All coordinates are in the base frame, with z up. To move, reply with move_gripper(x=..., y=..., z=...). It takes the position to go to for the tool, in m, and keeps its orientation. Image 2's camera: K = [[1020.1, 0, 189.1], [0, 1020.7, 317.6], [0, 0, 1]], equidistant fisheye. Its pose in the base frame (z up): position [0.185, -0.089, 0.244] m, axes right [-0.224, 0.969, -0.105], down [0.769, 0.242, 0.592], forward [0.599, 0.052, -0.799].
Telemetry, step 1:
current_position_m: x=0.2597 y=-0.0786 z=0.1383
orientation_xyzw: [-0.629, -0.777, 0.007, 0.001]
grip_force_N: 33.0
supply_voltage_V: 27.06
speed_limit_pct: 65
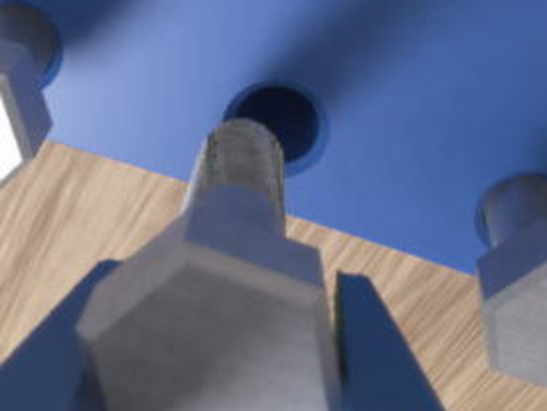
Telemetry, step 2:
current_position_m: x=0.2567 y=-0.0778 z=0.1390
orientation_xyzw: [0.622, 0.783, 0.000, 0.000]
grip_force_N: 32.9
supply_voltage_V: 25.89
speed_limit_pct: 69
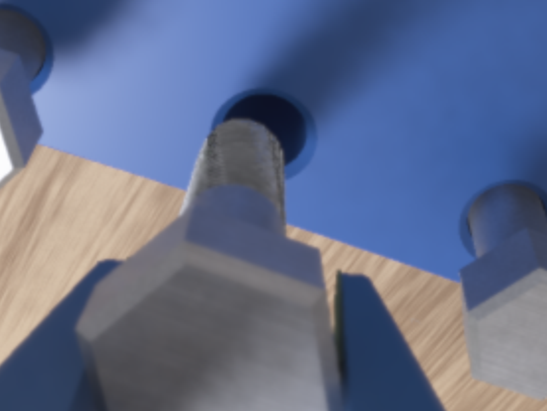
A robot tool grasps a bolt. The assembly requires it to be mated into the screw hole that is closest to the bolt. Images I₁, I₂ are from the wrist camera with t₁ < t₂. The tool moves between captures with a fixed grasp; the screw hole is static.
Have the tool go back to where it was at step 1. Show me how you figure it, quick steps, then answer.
Now at x=0.2567 y=-0.0778 z=0.1390
Move by x=0.0030 y=-0.0008 z=-0.0007
x: 0.2567 + 0.0030 = 0.2597
y: -0.0778 - 0.0008 = -0.0786
z: 0.1390 - 0.0007 = 0.1383
=> move_gripper(x=0.2597, y=-0.0786, z=0.1383)
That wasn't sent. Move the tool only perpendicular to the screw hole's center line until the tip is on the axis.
move_gripper(x=0.2538, y=-0.0745, z=0.1390)
